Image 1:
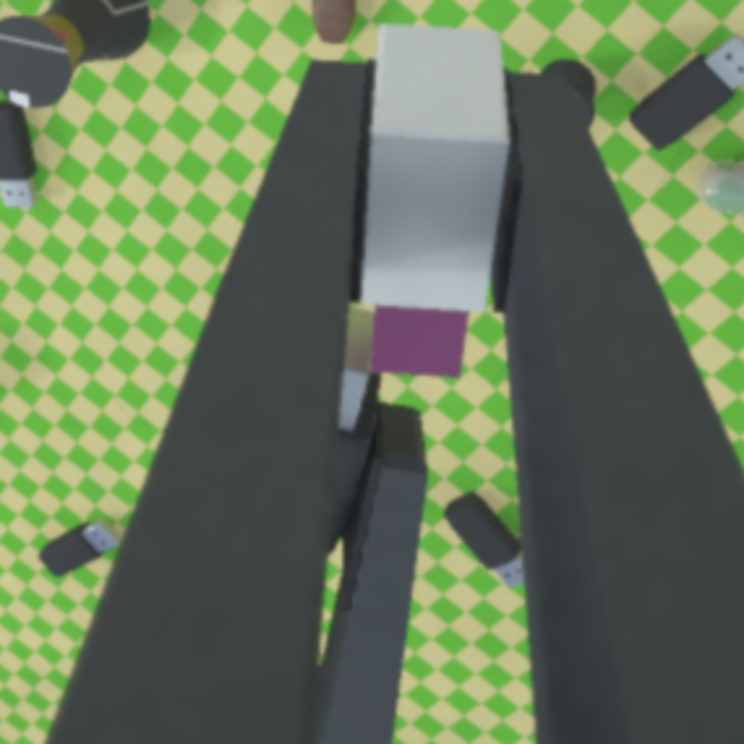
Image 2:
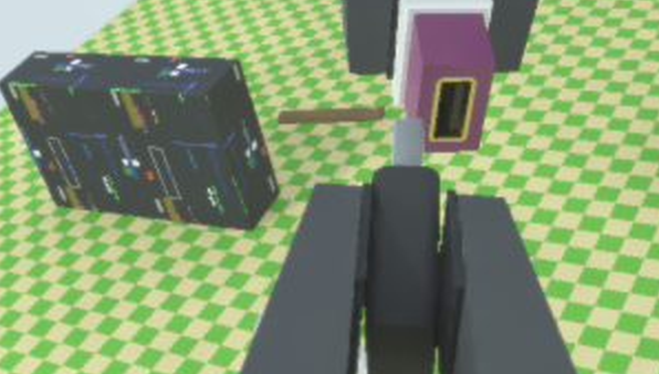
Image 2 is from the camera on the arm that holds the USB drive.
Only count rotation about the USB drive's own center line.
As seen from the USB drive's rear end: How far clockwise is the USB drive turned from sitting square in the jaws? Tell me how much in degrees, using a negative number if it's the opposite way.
-5.4
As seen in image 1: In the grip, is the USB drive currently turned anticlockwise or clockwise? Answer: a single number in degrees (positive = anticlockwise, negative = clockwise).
-5.4
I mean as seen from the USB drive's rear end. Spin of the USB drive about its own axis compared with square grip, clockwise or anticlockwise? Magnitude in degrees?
Anticlockwise, 5.4 degrees
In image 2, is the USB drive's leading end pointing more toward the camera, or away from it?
Away
